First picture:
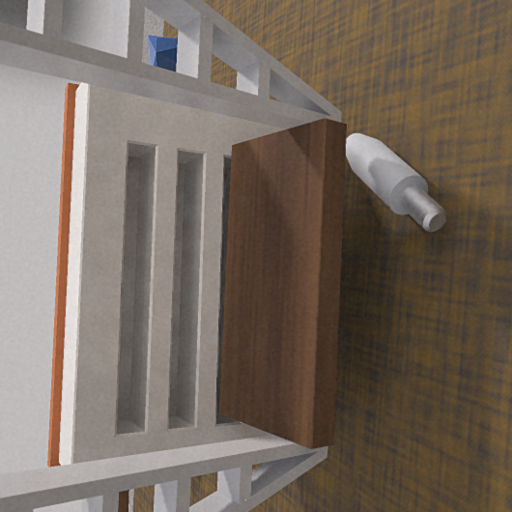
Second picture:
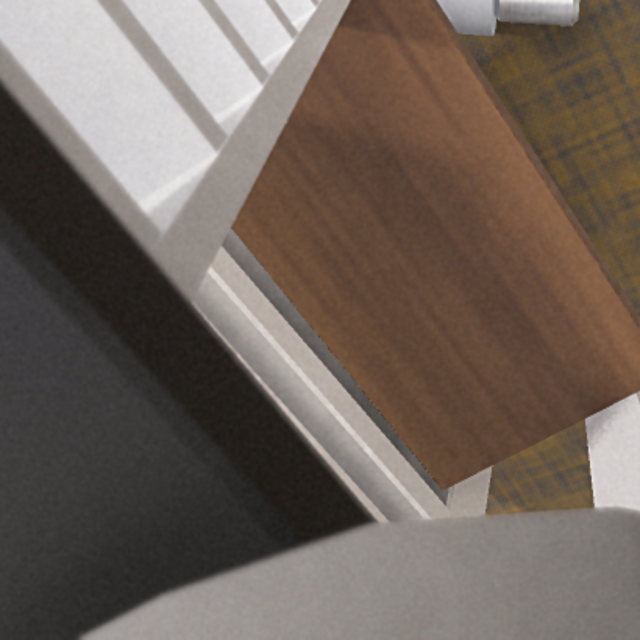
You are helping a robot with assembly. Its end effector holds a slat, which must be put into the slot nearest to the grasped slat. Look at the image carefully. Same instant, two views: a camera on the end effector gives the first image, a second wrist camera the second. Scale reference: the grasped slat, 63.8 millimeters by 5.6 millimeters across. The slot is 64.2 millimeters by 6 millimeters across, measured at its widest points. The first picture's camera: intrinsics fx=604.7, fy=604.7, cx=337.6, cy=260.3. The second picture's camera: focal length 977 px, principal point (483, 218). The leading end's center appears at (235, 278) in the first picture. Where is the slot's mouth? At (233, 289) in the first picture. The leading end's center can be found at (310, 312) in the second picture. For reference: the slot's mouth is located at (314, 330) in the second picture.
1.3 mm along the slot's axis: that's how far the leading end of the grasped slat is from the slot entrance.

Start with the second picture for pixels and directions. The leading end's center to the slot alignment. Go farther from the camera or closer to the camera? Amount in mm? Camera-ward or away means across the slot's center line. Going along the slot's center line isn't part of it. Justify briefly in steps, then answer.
The second picture: leading end at (310, 312), slot at (314, 330)
The first picture: leading end at (235, 278), slot at (233, 289)
Let g be the gap along the axis, d the offset away from the second picture's camera, and s the offset downward in the second picture
s ≈ -2.4 mm
In the second picture it looks 0.6 mm out along the axis: 0.85 g + 0.53 d + 0.01 s = 0.6
In the first picture it looks 0.5 mm out along the axis: 0.38 g + 0.85 d - 0.36 s = 0.5
Solving: g = 1.4 mm, d = -1.0 mm
So: 1.0 mm farther
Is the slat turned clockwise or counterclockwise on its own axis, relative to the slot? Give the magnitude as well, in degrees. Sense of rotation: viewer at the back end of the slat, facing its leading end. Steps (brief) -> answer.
Across its leading end, its midline runs from (152, 114) to (442, 477)
Matched to the slot, that would run from (152, 115) to (443, 477)
So it's rolled about 0°
So: 0 deg
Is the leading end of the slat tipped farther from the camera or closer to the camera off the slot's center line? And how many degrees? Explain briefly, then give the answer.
If it were straight, the slat would be seen about 58° from end-on
It's seen about 66° from end-on
Its back end leans 66 - 58 = 8° farther from the camera, so its leading end points closer to the camera
So: 8 deg closer
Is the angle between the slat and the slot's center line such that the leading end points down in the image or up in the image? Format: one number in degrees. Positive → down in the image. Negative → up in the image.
1
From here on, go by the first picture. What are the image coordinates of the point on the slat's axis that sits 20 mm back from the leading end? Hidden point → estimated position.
(283, 280)
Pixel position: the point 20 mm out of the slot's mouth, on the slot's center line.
(269, 289)
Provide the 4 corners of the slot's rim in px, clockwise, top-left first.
(225, 156), (248, 160), (240, 422), (217, 424)
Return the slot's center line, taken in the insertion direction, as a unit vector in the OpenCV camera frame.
[-0.54, 0.04, 0.84]
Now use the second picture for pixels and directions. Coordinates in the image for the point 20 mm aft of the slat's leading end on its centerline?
(437, 238)
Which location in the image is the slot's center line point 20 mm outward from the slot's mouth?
(436, 265)
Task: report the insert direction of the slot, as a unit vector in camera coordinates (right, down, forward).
[-0.83, 0.44, 0.35]
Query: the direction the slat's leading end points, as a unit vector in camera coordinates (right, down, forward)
[-0.85, 0.48, 0.22]
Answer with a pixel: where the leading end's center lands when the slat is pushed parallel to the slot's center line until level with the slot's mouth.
(302, 316)
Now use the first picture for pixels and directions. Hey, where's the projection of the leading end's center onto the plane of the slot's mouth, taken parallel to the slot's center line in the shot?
(233, 278)
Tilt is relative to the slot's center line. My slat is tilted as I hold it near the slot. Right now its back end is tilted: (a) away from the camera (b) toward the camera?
a
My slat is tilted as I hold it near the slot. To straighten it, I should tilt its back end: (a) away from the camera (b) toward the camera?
b
